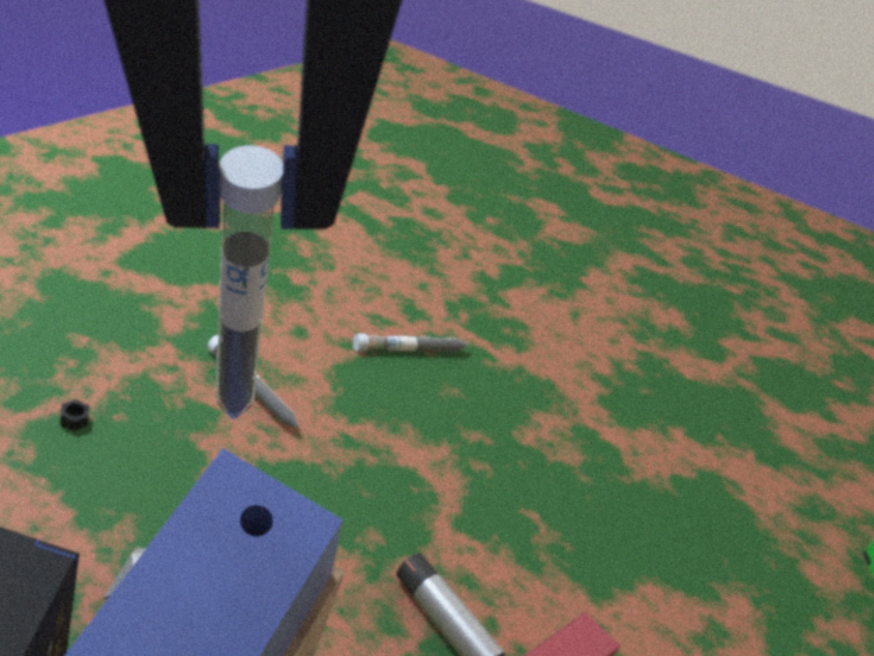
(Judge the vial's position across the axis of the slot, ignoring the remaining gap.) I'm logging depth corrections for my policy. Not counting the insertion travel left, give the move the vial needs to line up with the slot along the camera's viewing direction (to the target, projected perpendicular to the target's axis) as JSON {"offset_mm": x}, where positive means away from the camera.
{"offset_mm": -0.8}
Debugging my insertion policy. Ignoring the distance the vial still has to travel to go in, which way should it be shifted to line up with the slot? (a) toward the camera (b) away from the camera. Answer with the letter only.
a
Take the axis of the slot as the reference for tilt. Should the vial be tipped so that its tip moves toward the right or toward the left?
Its tip should move toward the right.
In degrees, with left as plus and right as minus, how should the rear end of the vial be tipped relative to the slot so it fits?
+3°
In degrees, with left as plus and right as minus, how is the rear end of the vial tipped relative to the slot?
-3°
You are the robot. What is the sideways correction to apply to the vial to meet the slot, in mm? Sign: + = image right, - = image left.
+5.6 mm
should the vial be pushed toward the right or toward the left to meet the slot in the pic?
toward the right
